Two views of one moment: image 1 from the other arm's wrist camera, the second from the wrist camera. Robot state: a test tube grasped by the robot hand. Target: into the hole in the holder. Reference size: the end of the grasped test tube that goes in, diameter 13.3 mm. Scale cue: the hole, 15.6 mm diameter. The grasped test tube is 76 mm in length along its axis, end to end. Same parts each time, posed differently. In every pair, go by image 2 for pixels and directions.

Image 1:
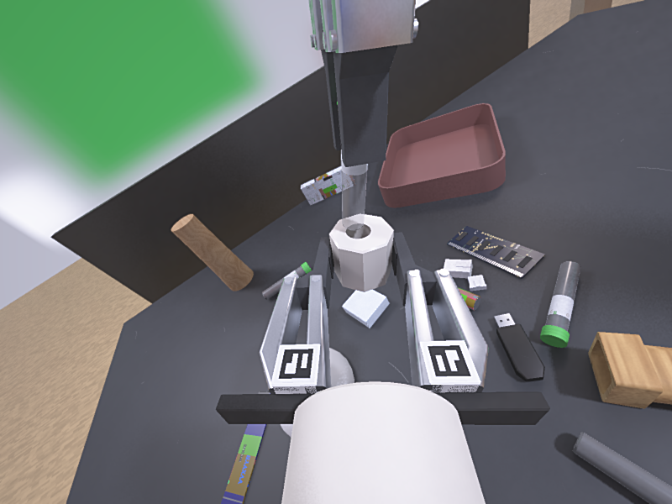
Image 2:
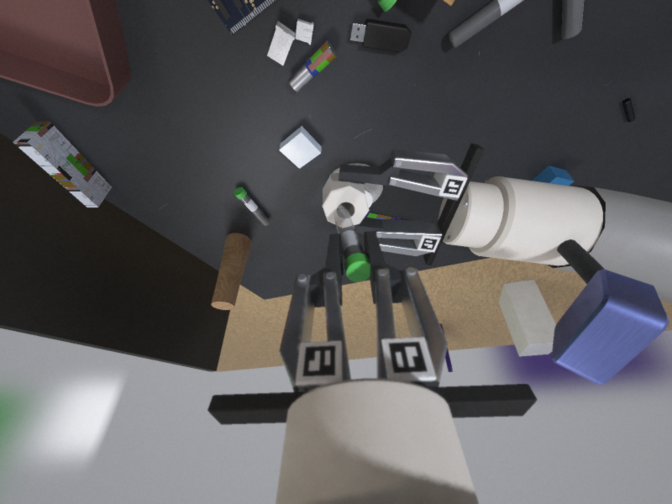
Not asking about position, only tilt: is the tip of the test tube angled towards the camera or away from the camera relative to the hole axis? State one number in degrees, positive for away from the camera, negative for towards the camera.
3.0
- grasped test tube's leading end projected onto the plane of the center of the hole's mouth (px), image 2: [341, 213]
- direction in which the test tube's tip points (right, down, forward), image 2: [-0.12, -0.56, 0.82]

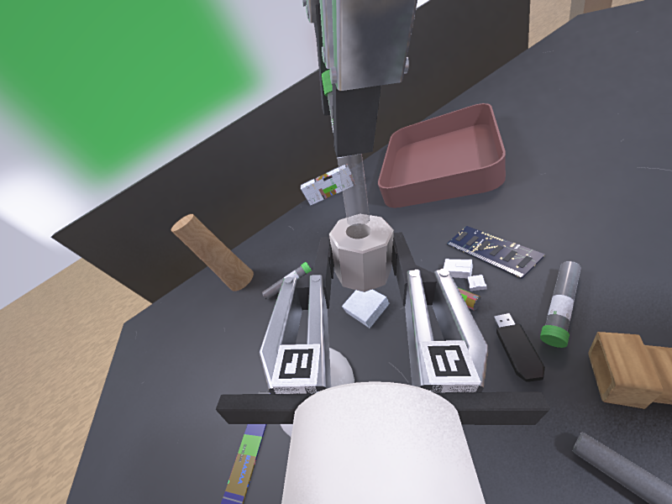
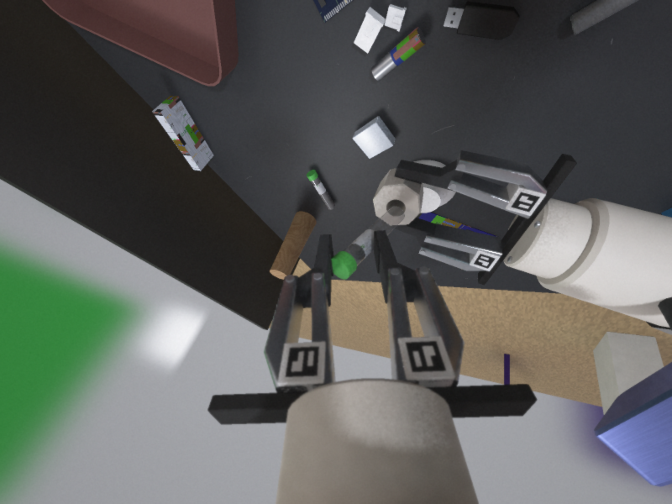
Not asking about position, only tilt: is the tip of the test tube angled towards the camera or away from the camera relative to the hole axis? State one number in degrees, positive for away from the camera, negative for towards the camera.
-4.4
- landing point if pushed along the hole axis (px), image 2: [398, 208]
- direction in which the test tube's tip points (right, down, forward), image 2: [0.62, -0.54, 0.57]

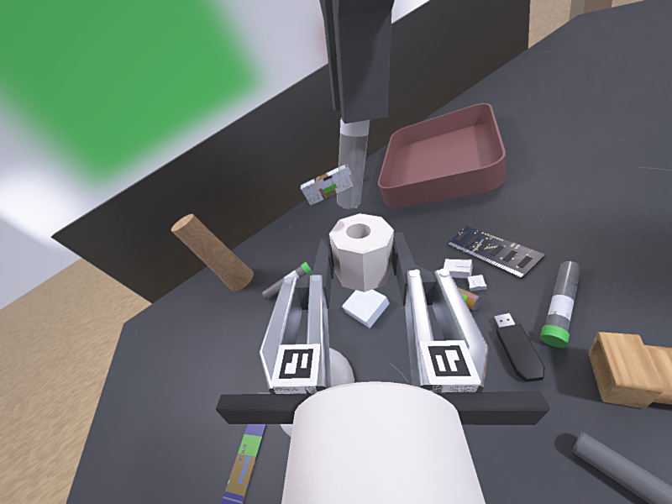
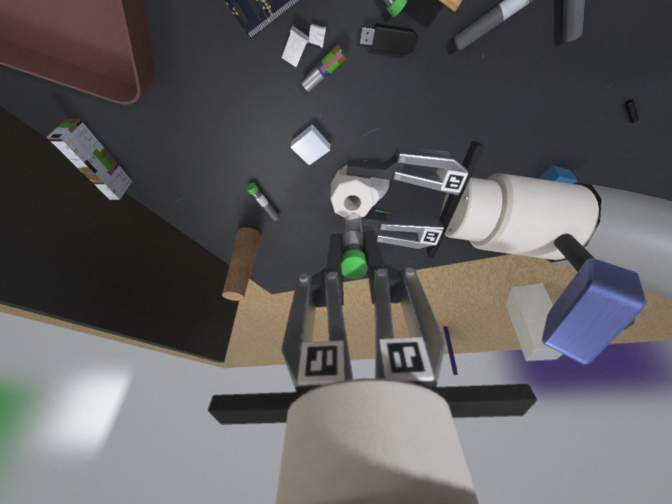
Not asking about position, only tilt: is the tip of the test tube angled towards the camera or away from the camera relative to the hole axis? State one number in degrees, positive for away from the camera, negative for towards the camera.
9.0
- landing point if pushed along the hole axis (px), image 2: [352, 207]
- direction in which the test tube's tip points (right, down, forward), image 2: [0.05, -0.49, 0.87]

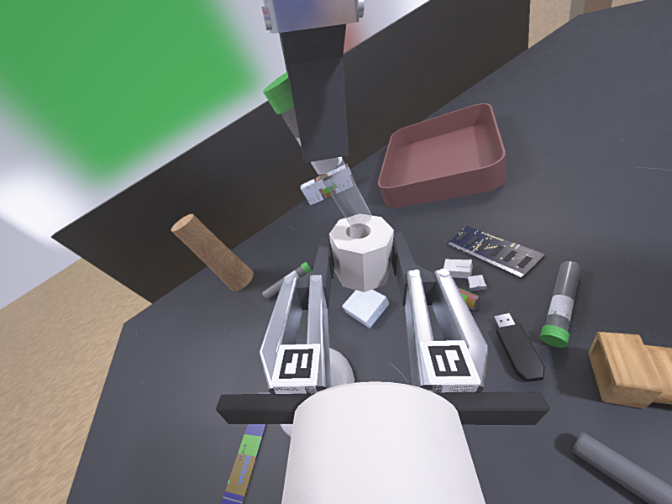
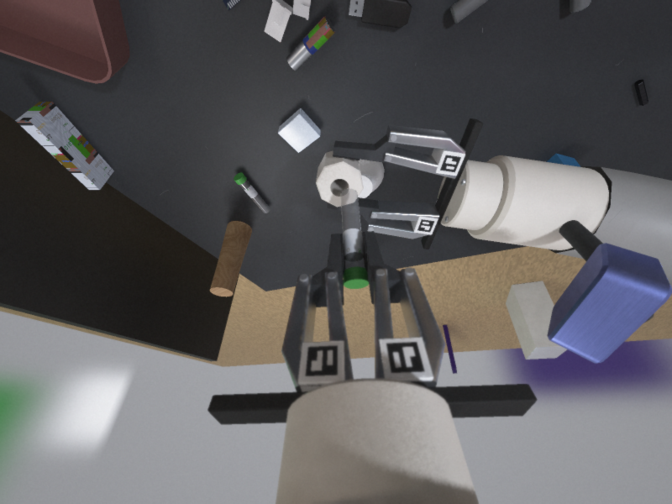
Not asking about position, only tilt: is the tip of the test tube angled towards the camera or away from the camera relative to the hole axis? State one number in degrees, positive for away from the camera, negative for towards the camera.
-21.9
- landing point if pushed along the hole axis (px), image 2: [348, 186]
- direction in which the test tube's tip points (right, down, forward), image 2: [-0.04, -0.87, 0.50]
